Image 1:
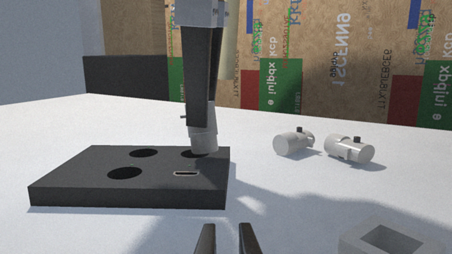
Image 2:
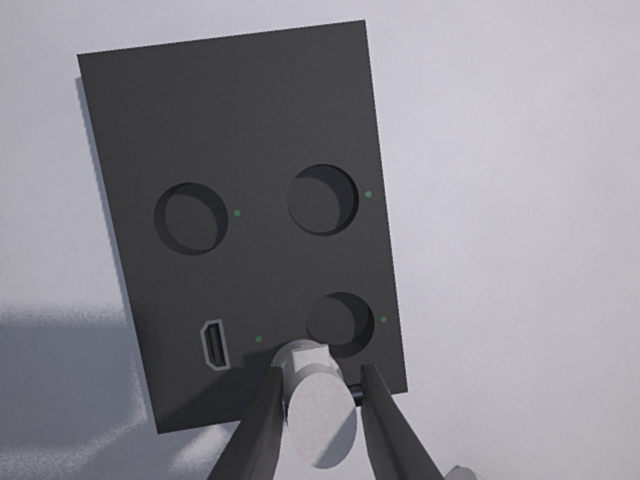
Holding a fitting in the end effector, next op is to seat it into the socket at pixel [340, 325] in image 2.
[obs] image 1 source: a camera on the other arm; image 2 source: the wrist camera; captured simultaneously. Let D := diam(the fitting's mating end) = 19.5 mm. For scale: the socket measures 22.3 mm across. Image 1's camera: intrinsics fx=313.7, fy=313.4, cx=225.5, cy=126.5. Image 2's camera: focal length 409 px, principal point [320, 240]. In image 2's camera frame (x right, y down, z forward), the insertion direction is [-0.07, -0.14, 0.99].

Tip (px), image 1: [205, 151]
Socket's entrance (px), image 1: [194, 153]
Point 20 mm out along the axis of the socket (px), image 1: [194, 128]
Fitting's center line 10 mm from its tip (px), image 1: [203, 137]
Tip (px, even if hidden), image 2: [301, 370]
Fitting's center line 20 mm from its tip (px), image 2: [312, 394]
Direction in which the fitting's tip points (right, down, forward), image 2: [-0.18, 0.00, 0.98]
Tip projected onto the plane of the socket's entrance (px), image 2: [301, 361]
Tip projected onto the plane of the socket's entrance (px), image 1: [205, 159]

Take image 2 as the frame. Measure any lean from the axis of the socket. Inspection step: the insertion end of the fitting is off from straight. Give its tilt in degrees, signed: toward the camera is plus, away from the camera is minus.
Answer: -6°

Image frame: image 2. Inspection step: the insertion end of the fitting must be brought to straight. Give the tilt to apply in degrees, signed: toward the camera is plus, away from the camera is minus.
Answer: 6°

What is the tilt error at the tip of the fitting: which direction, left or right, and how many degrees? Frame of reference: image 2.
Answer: Left, 7°

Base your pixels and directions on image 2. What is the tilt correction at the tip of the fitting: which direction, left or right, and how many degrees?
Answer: Right, 7°

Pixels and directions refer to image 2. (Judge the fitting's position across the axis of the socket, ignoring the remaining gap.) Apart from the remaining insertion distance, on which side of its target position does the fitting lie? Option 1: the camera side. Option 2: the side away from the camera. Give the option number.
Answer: 2

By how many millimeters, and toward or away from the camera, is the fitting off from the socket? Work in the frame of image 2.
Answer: 9.1 mm away from the camera.

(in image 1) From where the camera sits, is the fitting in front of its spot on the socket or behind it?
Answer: in front

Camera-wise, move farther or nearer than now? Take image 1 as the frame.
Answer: Farther
